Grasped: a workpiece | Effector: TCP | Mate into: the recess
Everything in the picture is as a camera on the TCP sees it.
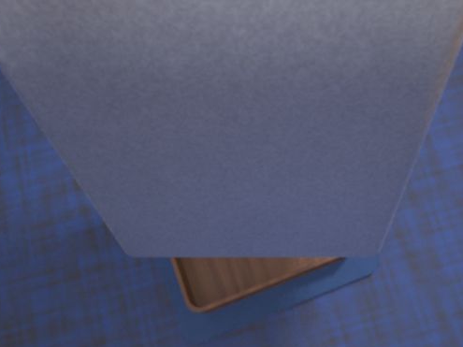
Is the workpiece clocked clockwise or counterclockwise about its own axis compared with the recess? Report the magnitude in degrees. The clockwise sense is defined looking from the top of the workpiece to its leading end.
clockwise, 21°
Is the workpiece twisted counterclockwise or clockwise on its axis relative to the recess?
clockwise
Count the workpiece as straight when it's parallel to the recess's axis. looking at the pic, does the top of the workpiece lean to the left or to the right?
right
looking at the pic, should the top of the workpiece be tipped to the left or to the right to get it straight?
left
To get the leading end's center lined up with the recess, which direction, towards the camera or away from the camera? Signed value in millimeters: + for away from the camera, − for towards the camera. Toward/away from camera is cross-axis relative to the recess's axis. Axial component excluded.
+3.8
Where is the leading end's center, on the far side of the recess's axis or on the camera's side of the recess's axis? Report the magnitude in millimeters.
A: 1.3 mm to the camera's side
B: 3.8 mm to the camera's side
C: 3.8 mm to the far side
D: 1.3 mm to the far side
B
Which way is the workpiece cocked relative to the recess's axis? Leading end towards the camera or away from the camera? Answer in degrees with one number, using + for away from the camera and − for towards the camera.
-16
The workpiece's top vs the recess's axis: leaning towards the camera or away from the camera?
away
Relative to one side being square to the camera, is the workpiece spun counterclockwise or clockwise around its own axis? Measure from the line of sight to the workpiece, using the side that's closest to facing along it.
clockwise
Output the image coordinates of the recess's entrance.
(244, 200)
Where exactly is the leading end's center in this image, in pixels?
(256, 154)
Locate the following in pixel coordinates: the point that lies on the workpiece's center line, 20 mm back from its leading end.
(251, 94)
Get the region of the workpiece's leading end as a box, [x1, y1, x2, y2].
[121, 74, 382, 257]
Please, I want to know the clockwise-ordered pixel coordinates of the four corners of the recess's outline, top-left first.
(140, 157), (291, 100), (355, 246), (192, 311)
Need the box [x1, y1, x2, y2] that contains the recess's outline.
[140, 100, 355, 311]
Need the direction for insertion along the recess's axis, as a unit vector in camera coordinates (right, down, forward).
[0.03, 0.23, 0.97]
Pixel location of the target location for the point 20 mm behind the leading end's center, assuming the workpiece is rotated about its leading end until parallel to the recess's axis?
(247, 119)
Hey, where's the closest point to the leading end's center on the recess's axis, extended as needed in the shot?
(222, 151)
